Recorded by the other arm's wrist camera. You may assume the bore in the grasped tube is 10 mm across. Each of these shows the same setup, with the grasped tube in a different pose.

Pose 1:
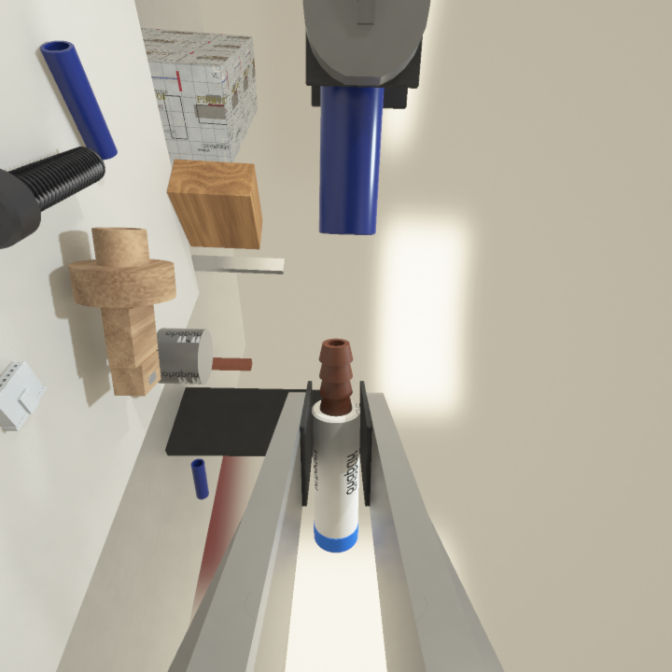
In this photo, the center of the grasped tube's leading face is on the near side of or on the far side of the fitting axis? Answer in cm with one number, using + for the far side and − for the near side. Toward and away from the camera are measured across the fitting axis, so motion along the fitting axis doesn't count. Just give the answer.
-0.48
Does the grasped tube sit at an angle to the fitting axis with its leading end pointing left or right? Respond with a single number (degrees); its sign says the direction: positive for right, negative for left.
-2
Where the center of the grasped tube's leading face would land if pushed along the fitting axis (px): (346, 349)
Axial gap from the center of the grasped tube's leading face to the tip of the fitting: 2.95 cm

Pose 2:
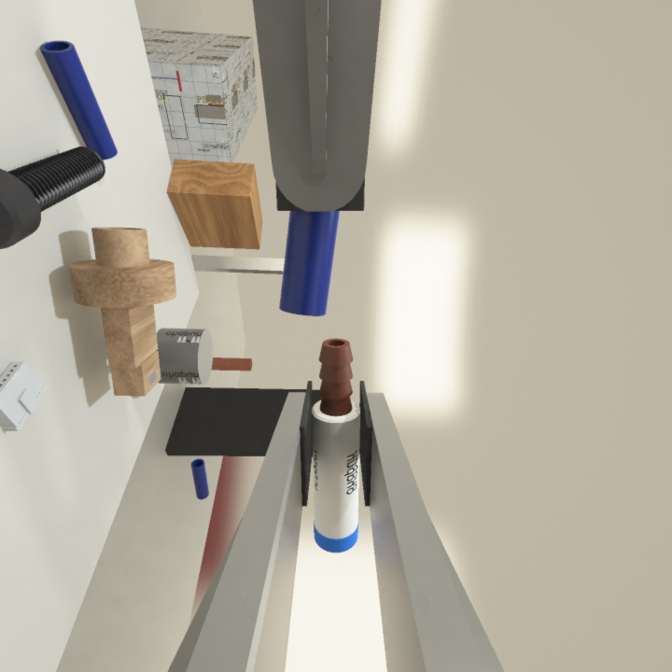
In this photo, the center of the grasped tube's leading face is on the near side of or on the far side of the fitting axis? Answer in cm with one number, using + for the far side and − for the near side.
+0.82
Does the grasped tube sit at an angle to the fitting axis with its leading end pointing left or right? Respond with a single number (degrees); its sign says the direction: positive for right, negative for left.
-8
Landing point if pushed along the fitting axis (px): (303, 334)
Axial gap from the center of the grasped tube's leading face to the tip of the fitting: 0.68 cm

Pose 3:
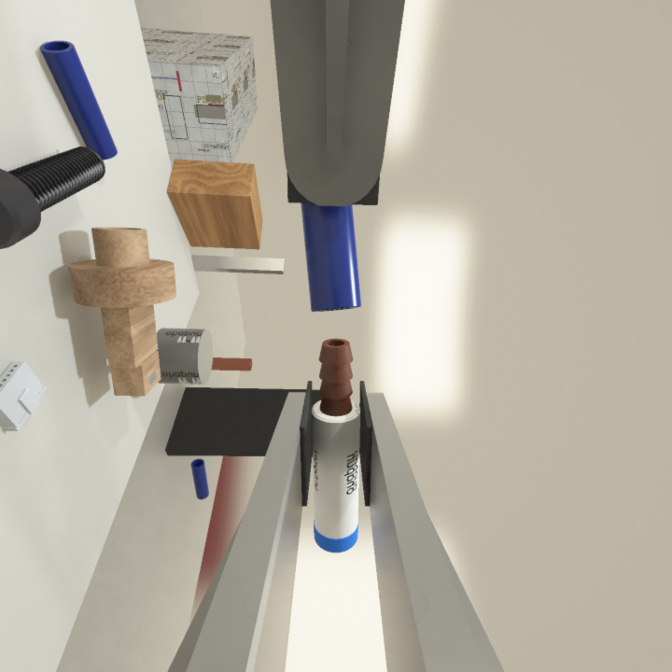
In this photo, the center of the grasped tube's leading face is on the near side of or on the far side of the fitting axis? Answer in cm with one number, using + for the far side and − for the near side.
+0.01
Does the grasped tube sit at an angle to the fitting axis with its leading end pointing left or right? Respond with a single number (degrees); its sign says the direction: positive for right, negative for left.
+5
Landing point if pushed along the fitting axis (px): (336, 342)
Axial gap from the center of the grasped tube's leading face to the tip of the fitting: 0.95 cm

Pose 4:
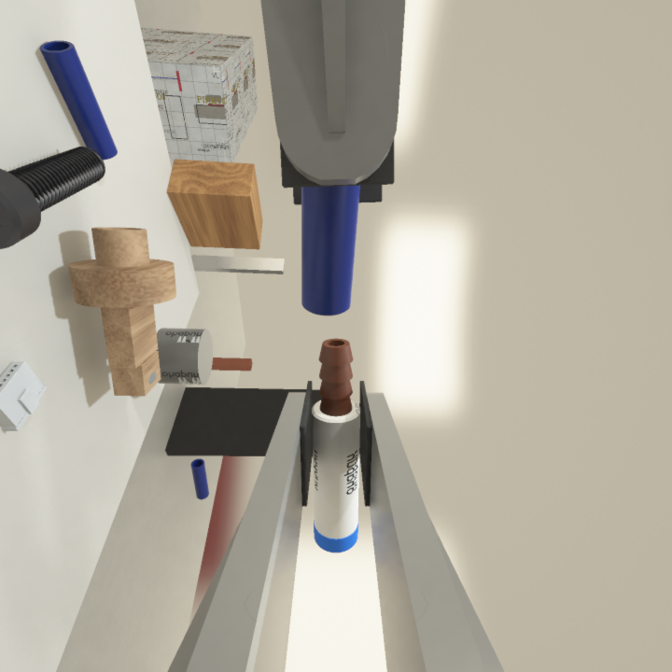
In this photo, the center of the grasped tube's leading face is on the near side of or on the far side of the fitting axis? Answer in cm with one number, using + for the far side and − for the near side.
+0.42
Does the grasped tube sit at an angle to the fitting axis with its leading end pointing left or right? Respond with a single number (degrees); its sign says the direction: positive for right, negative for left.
-3
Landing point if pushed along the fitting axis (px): (326, 338)
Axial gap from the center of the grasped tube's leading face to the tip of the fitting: 1.01 cm

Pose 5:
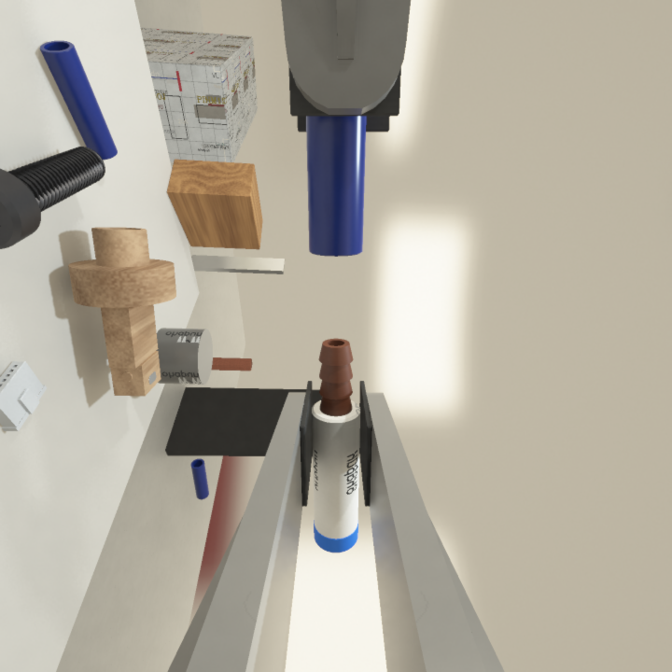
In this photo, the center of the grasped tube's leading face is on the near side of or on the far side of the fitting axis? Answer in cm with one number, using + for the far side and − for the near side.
0.00
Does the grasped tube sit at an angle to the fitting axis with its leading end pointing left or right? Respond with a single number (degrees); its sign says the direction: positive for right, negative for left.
0
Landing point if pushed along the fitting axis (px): (335, 343)
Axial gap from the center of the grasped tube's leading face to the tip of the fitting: 2.47 cm

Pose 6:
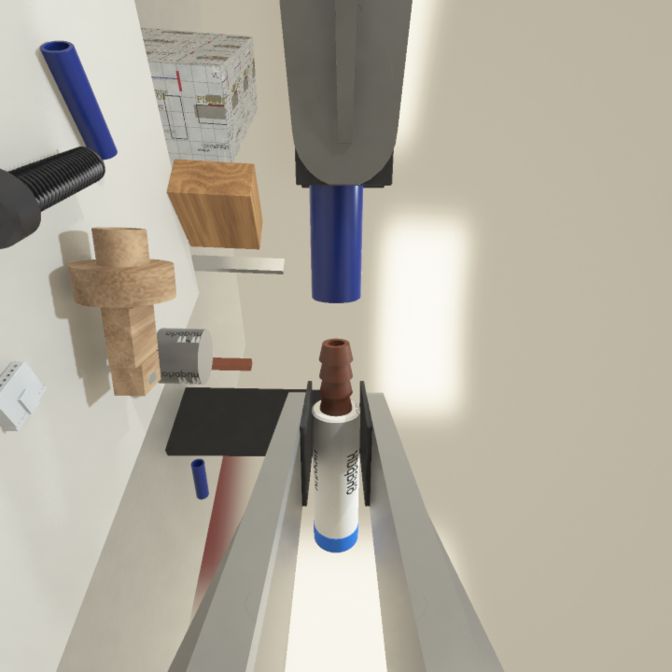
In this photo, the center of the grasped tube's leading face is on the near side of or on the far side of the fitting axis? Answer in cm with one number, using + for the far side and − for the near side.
+0.42
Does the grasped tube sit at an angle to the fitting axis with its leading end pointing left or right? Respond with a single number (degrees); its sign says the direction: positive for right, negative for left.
0
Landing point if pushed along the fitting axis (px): (336, 338)
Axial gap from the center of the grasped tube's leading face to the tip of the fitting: 1.18 cm

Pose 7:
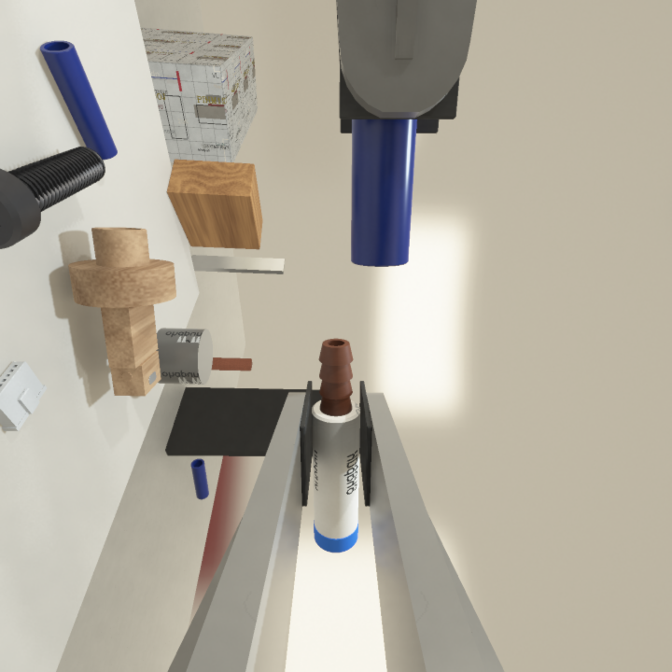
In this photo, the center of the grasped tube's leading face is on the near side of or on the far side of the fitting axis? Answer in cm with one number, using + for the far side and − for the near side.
-0.68
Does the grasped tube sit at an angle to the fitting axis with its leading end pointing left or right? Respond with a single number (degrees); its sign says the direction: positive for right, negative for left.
0
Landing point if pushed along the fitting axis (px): (376, 352)
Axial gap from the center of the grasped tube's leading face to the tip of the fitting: 2.31 cm

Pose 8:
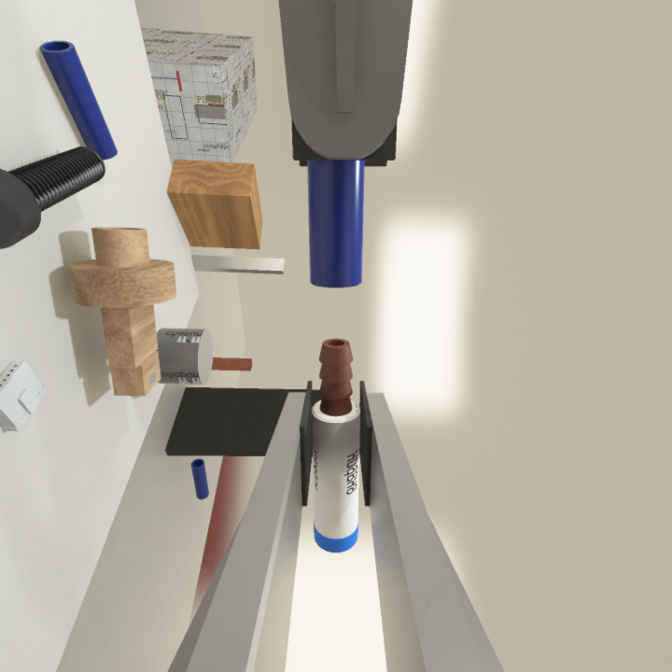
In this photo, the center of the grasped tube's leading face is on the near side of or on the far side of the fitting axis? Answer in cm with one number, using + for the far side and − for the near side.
0.00
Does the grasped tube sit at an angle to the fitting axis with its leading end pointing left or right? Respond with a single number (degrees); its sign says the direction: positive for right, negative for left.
0
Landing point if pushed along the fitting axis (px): (336, 343)
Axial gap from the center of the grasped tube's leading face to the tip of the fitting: 1.68 cm
